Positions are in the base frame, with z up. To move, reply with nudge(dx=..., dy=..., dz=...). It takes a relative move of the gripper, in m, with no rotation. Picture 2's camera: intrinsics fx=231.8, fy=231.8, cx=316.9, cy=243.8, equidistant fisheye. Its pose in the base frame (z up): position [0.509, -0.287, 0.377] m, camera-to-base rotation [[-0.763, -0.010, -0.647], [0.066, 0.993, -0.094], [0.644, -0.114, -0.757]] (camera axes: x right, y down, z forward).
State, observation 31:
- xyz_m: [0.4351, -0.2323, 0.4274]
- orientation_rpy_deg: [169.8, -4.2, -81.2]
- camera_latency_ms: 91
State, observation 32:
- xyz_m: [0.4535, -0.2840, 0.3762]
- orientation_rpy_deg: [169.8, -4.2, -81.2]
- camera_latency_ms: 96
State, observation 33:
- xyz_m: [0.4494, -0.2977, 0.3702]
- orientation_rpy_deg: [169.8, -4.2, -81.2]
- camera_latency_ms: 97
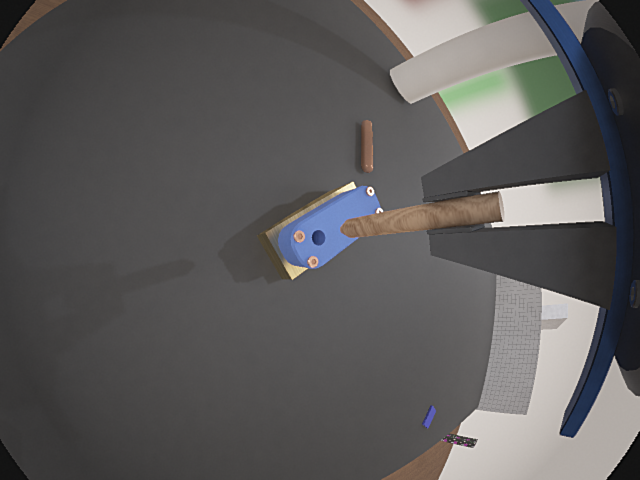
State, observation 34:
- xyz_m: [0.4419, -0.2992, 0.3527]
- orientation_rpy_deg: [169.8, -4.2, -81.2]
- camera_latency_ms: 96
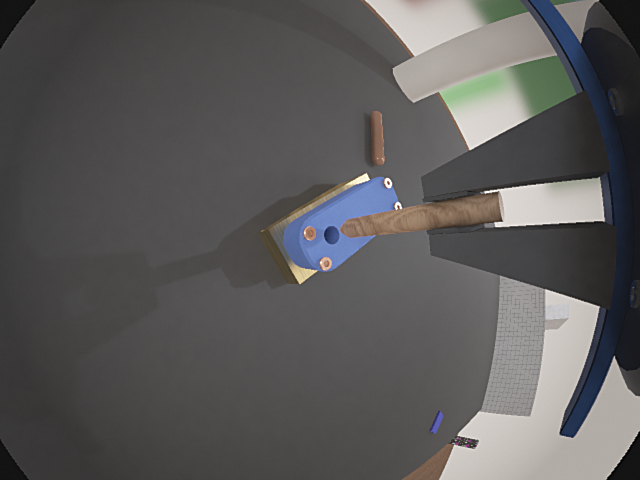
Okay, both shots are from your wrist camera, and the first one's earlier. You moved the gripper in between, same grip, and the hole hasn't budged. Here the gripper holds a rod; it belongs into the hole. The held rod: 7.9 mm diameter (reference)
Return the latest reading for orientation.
[169.8, -4.2, -81.2]
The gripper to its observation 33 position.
nudge(dx=0.0075, dy=0.0015, dz=0.0175)
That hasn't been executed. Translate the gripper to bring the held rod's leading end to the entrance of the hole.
nudge(dx=0.0011, dy=0.0016, dz=-0.0056)
